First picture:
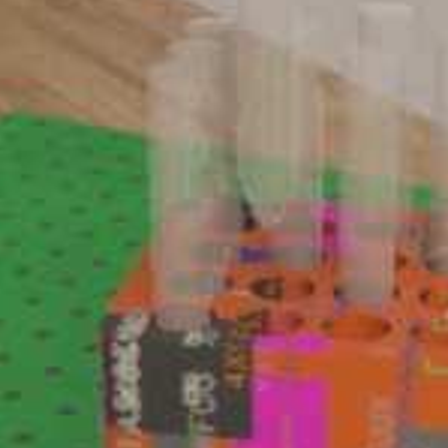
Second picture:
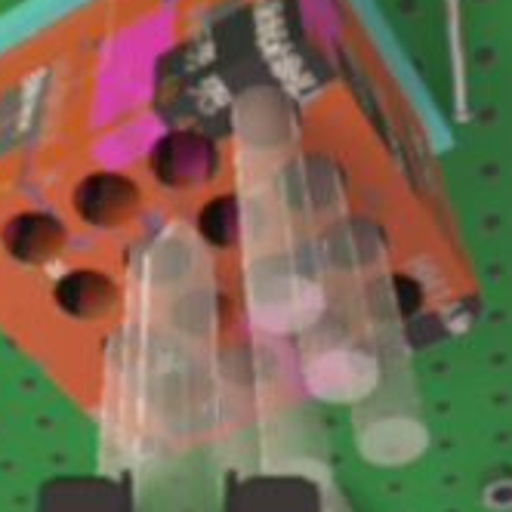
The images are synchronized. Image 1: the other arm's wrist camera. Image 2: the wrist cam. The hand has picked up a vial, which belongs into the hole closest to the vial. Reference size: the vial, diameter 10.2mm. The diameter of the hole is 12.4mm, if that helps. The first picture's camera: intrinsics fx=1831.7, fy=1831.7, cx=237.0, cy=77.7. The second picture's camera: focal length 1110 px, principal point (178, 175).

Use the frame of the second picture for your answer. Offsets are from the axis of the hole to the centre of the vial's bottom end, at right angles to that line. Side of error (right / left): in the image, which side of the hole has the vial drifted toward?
Left
